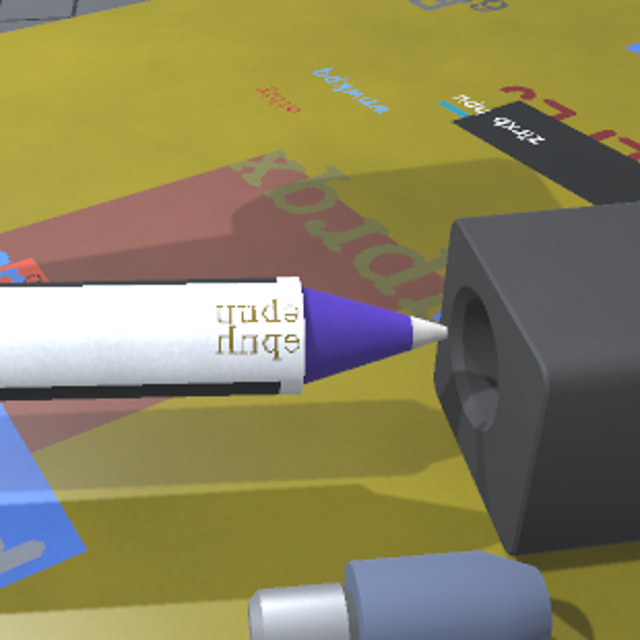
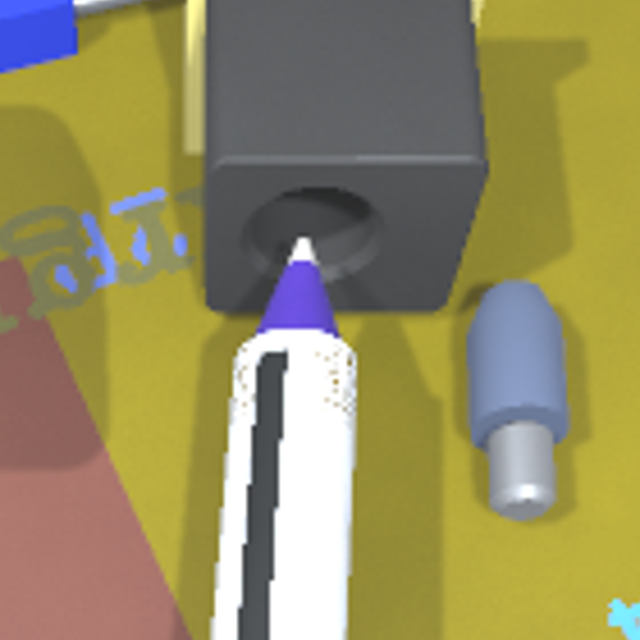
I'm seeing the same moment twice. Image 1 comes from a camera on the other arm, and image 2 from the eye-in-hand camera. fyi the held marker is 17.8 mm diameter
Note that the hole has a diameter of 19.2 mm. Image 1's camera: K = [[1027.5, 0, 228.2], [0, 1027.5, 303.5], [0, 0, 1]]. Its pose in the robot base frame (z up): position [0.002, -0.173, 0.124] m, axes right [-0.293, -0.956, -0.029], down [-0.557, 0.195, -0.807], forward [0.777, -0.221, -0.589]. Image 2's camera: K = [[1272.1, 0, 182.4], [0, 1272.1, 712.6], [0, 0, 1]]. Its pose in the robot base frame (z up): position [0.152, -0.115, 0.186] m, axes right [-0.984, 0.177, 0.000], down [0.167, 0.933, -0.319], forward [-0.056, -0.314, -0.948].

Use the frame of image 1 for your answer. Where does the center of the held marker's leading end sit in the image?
[446, 332]

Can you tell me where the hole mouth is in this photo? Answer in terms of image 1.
[472, 358]

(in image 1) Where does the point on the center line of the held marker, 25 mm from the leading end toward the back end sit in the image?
[282, 335]

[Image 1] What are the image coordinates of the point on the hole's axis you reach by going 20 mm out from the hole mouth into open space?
[345, 371]

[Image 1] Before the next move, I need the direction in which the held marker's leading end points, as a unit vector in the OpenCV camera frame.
[1.00, -0.02, 0.03]

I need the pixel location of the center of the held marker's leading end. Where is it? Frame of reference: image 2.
[303, 242]

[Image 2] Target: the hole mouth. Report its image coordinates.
[312, 238]

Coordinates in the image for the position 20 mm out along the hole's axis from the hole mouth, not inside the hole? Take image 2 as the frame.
[317, 348]

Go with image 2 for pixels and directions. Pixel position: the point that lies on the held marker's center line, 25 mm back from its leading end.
[295, 381]

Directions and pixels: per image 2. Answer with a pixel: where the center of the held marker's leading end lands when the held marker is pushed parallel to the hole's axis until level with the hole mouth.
[302, 219]

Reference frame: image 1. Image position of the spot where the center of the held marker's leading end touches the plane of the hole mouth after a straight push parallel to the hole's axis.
[472, 329]

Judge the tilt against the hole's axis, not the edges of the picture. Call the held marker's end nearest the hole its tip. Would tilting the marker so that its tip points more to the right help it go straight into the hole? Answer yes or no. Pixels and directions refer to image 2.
no

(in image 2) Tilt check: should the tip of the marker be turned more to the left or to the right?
left

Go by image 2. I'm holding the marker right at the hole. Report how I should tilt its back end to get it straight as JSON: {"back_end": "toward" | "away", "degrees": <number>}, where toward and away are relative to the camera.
{"back_end": "away", "degrees": 2}

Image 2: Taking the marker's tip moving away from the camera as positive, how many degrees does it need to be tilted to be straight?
-2°

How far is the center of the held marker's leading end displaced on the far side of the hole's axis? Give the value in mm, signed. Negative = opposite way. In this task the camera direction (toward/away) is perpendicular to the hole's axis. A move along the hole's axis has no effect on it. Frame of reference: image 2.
-4.3

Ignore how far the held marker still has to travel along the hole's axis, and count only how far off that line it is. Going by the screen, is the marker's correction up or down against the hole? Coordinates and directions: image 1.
The correction is down on the screen.

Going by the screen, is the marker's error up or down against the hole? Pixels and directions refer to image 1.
The error is up on the screen.
